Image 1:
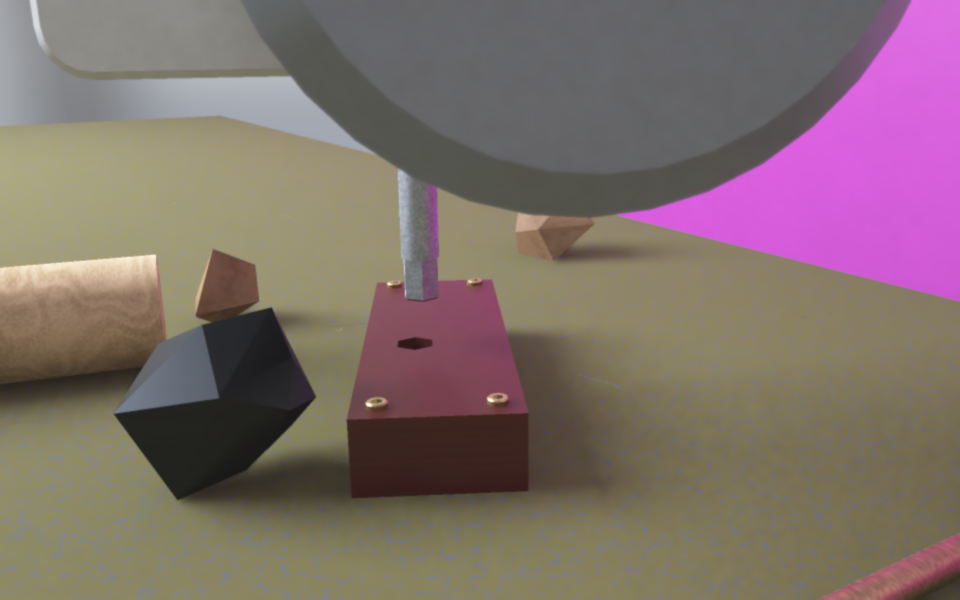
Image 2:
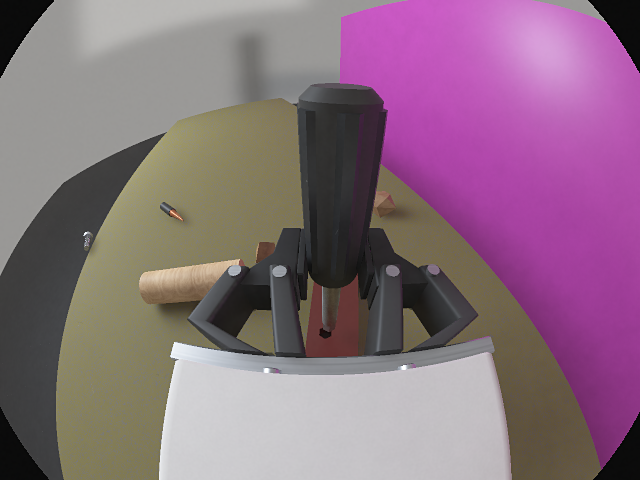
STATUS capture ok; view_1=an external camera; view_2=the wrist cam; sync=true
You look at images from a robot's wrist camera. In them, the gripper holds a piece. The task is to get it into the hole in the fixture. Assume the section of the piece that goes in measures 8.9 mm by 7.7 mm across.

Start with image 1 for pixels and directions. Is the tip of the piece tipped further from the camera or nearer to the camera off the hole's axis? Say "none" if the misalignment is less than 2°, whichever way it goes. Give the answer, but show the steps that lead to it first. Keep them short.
Tip at x=421, y=297
20 mm back along its center line: x=418, y=214
If it were straight, that would be at x=418, y=214
The difference has a component of 0.0 px further from the camera
At about 0.78 px/mm, that's 0.0 / 0.78 = 0.0 mm
Its top leans asin(0.0 / 20) = 0° that way
=> none
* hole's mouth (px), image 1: x=415, y=343
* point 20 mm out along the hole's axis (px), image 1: x=412, y=262
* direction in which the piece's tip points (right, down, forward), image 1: [0.02, 0.96, 0.28]
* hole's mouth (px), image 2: x=325, y=332
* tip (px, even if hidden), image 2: x=328, y=326
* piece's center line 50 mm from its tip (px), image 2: x=331, y=283
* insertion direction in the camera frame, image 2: [0.00, 0.70, 0.71]
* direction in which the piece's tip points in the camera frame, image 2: [0.00, 0.70, 0.71]
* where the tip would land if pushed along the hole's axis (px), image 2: x=328, y=332
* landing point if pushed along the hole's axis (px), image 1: x=423, y=343
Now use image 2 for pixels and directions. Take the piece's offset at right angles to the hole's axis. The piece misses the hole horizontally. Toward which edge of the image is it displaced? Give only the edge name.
right
